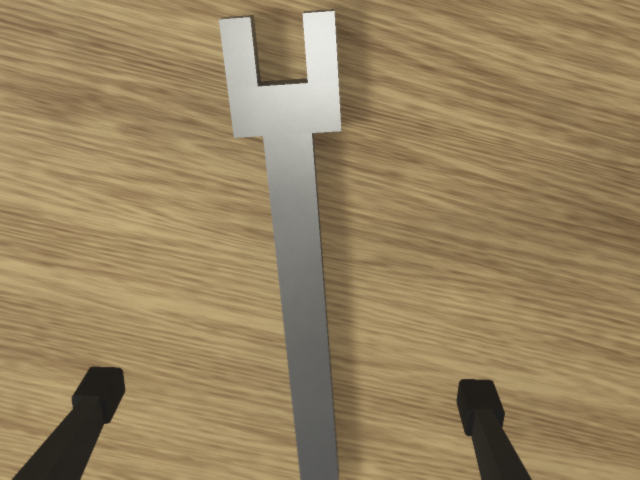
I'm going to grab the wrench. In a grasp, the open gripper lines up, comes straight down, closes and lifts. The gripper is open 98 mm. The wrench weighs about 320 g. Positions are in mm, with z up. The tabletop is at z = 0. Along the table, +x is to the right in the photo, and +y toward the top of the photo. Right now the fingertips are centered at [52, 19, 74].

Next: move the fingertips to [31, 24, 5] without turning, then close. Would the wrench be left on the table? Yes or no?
No
